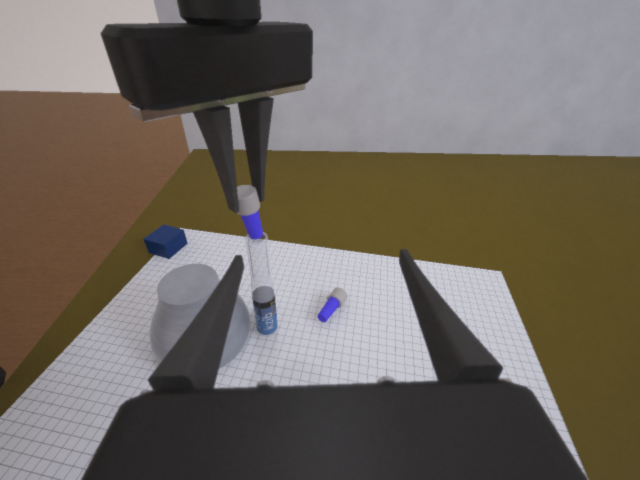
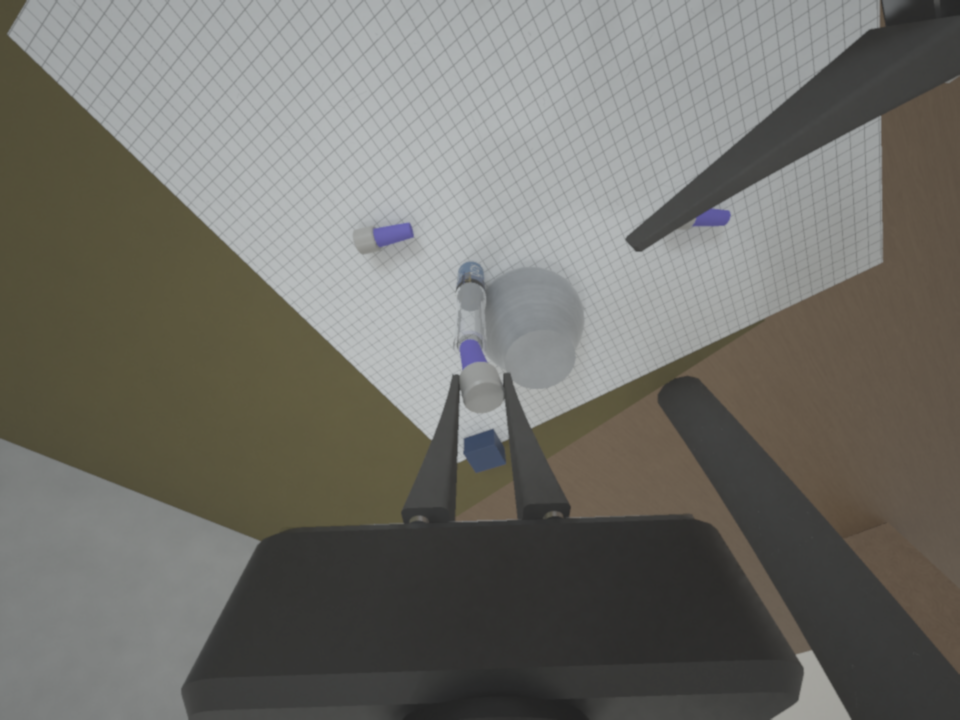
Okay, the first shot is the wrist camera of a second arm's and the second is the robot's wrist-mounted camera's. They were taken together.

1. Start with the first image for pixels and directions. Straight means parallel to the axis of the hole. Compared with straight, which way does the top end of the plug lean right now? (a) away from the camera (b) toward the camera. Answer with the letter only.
b
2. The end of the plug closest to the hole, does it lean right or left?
It leans right.
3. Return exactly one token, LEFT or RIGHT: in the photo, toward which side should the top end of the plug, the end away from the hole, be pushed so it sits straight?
RIGHT
